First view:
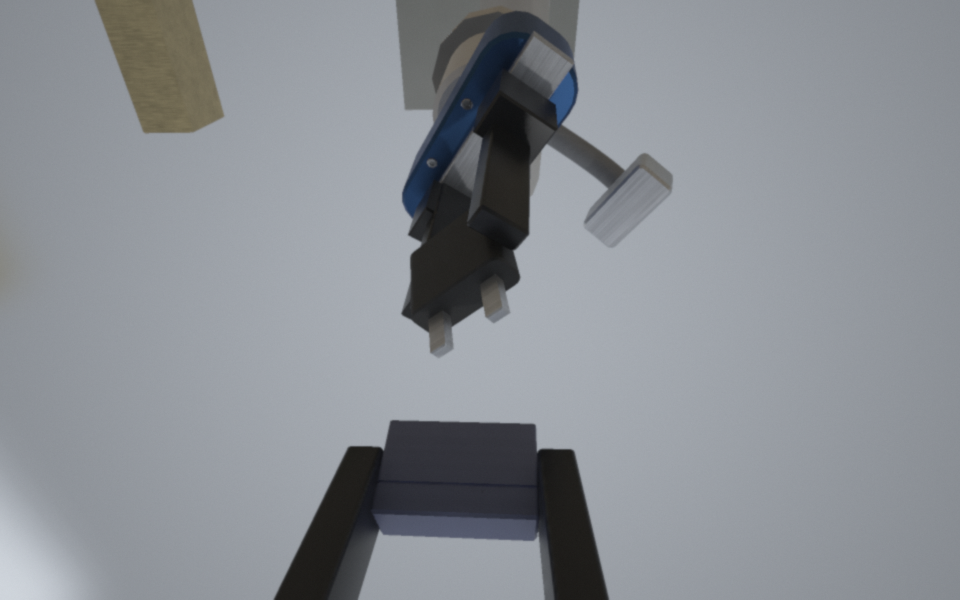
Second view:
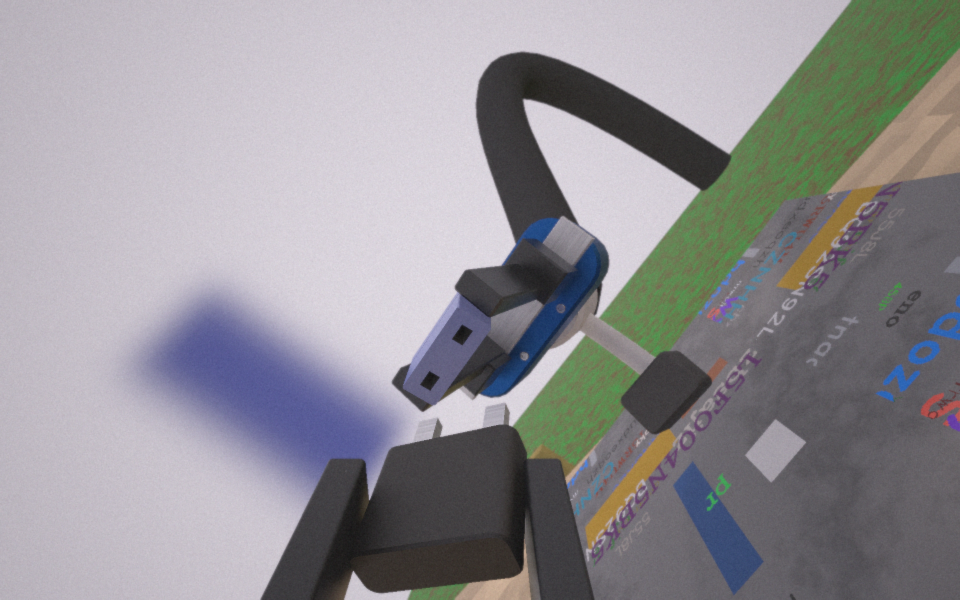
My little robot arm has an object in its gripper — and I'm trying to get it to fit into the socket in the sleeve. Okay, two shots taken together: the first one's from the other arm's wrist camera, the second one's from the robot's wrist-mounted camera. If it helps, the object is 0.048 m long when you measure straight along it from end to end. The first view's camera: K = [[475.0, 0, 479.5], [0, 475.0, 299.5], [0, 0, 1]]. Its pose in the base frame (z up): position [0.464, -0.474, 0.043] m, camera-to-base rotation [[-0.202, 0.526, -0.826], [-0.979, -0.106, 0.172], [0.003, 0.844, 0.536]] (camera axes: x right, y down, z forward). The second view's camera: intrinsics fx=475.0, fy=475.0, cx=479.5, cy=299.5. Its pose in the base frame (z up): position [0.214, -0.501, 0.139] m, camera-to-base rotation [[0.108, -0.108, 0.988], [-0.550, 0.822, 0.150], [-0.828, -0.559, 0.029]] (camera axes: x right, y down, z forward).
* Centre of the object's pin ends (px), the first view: (469, 334)
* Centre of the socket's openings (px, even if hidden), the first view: (463, 436)
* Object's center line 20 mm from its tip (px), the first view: (463, 290)
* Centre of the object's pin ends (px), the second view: (464, 415)
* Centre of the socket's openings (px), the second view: (445, 358)
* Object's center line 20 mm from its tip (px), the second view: (453, 466)
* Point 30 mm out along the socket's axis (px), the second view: (436, 403)
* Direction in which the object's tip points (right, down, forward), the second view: [0.11, -0.46, 0.88]
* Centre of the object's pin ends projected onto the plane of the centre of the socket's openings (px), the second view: (468, 371)
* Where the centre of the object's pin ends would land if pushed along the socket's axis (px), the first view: (461, 416)

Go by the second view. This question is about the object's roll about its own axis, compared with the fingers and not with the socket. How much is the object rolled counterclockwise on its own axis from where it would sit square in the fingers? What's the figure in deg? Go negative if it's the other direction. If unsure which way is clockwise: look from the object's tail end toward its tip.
20

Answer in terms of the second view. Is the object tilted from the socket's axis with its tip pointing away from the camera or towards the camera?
Towards

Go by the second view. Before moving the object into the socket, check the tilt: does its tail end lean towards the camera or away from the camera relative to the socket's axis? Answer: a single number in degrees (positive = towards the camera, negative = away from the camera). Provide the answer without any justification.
-9

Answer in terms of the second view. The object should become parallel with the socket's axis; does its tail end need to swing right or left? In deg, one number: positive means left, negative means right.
-4

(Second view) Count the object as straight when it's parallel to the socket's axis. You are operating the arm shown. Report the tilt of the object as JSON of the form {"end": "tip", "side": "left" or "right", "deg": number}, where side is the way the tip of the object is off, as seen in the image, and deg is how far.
{"end": "tip", "side": "right", "deg": 4}

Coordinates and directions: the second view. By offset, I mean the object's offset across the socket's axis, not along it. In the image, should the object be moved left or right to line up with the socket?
Left

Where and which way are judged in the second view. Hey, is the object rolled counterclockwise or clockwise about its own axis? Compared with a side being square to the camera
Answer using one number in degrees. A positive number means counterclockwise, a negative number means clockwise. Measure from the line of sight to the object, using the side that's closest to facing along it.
31

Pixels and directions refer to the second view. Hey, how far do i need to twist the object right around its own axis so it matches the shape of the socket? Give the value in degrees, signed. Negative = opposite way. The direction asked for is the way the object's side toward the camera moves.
-37

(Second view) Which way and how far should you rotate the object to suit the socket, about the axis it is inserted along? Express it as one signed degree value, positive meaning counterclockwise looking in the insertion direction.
+37°

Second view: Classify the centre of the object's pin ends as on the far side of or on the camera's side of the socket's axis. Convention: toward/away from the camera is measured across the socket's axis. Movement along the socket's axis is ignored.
Far side

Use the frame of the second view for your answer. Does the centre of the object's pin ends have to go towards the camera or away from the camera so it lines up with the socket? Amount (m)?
Towards, 0.0040 m

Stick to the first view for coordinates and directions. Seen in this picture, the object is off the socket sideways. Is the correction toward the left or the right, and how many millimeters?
Toward the right, 1.0 mm

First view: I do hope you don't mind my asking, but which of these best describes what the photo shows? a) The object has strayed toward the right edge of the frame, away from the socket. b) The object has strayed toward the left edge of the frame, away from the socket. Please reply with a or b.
b
